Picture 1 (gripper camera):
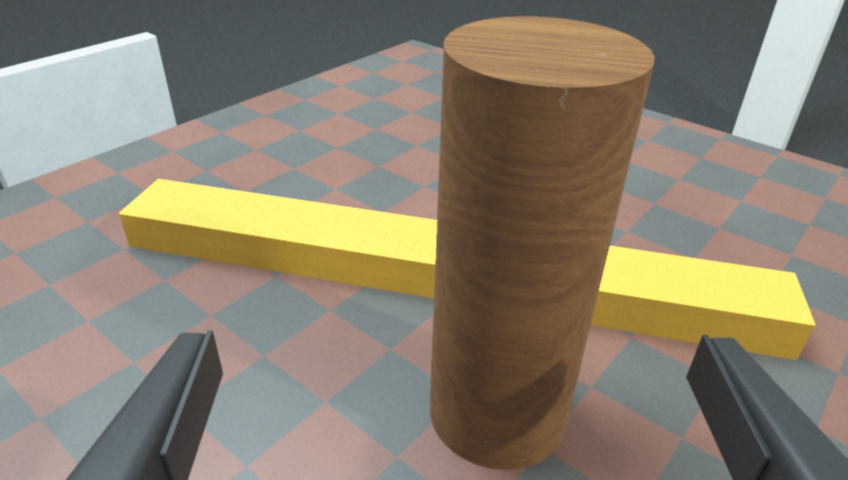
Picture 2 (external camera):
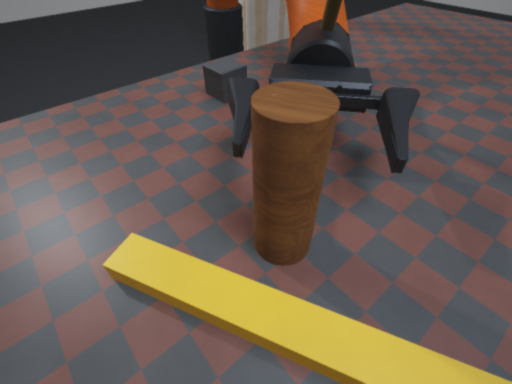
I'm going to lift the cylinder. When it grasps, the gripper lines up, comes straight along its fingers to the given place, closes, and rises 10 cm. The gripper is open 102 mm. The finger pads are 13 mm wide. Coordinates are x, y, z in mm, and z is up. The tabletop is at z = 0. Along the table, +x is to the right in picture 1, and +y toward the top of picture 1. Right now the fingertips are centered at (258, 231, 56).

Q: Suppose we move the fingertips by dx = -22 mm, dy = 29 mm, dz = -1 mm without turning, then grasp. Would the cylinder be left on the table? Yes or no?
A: Yes
